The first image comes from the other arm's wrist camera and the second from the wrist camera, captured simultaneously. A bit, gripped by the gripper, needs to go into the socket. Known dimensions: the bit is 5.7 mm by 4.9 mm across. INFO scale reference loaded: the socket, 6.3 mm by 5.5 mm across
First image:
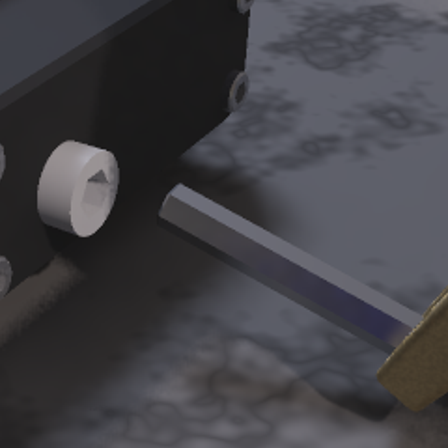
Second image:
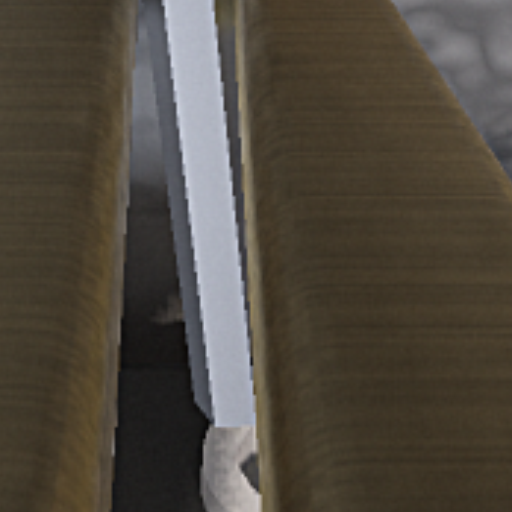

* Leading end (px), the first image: (166, 203)
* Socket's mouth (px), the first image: (95, 194)
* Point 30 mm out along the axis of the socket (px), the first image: (319, 265)
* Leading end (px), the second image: (236, 402)
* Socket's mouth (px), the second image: (276, 457)
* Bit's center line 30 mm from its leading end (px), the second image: (197, 58)
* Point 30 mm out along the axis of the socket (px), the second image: (295, 247)
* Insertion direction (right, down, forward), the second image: [0.00, 0.65, 0.76]
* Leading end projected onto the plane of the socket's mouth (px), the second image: (233, 454)
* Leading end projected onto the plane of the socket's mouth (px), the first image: (108, 185)

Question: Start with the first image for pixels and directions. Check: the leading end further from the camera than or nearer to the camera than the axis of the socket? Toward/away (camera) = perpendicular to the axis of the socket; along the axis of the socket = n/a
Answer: Further

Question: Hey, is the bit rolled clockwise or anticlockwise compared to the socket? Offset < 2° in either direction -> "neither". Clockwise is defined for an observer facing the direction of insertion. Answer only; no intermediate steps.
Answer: neither

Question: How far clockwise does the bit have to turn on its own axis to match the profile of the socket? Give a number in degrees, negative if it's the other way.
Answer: 0.0

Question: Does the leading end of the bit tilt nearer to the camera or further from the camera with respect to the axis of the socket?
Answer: Nearer

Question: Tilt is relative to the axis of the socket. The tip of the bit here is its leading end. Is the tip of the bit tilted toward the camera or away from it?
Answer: toward

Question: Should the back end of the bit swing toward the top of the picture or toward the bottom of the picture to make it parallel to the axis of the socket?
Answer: Up

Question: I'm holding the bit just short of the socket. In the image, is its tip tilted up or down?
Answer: Up

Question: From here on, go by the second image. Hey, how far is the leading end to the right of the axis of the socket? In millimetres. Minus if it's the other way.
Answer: -3.1

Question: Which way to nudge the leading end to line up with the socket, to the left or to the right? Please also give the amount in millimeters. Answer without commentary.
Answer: Right, 3.1 mm
